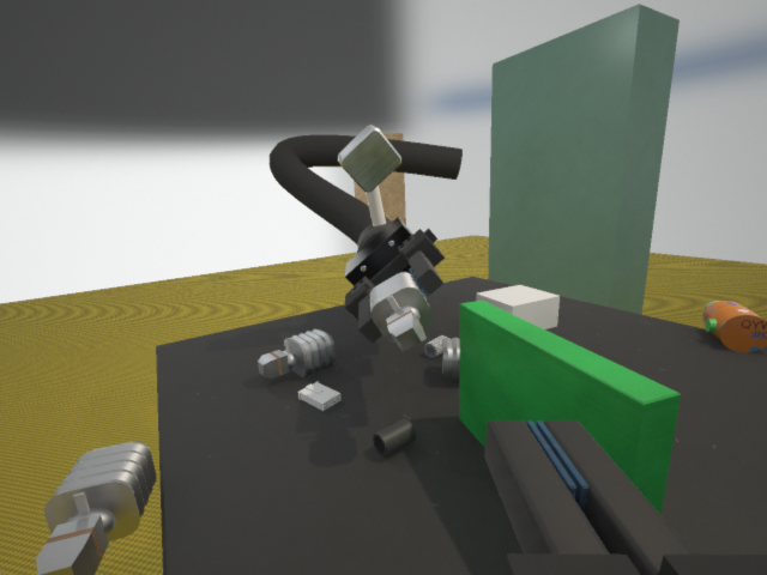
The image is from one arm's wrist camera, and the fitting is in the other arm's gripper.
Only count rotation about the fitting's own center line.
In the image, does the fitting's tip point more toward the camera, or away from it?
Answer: toward

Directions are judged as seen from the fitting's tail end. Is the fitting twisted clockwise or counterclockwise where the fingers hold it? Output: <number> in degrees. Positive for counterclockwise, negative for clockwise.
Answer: 11

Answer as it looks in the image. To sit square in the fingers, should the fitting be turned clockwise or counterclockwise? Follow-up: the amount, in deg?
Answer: 11 degrees counterclockwise
